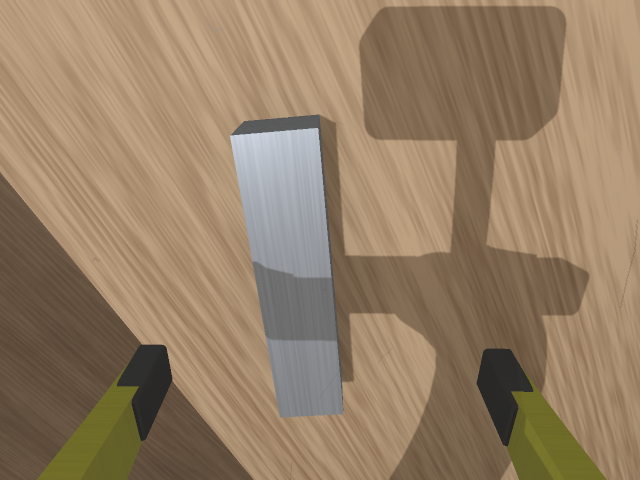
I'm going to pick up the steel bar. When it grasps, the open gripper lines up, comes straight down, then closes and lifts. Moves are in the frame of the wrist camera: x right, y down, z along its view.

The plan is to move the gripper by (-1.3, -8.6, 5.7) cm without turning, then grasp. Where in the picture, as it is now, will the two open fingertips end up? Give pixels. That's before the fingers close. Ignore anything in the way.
(186, 117) and (397, 118)

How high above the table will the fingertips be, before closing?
1.3 cm

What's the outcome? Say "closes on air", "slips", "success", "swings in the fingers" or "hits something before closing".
swings in the fingers

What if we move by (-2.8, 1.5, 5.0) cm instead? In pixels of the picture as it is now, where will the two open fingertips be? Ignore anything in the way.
(144, 363) and (363, 366)

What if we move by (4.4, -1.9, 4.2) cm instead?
(322, 282) and (553, 284)
